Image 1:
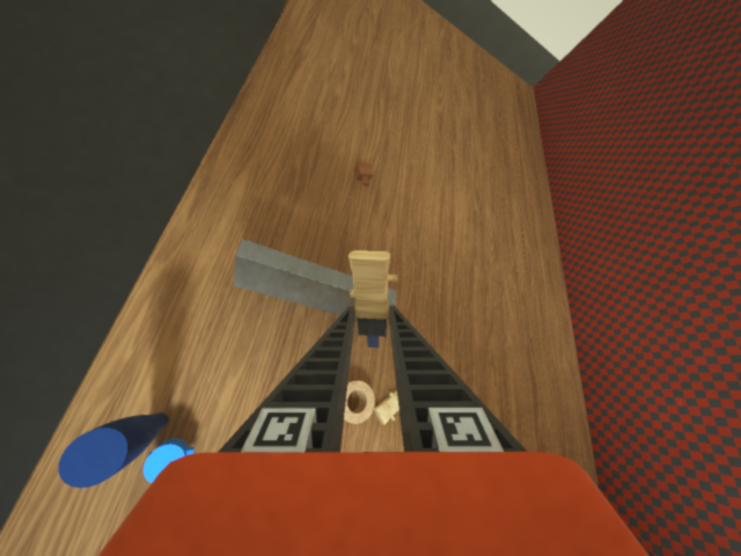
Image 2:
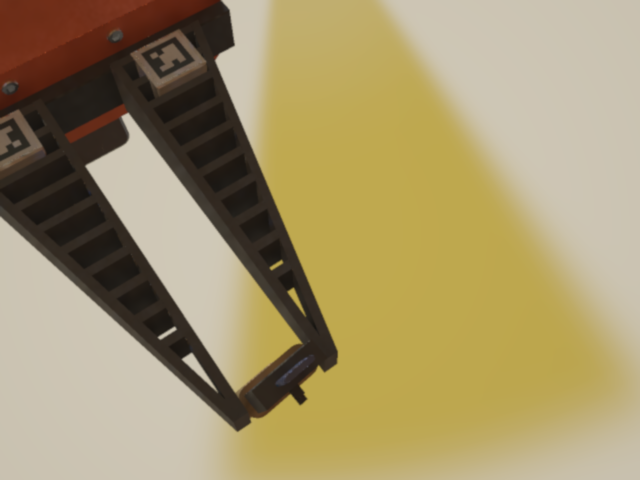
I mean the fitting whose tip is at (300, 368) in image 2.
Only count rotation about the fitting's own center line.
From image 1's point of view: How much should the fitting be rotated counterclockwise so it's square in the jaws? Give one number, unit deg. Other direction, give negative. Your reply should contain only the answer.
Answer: 7

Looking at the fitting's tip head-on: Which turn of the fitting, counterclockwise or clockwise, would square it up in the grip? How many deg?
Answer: 7° clockwise
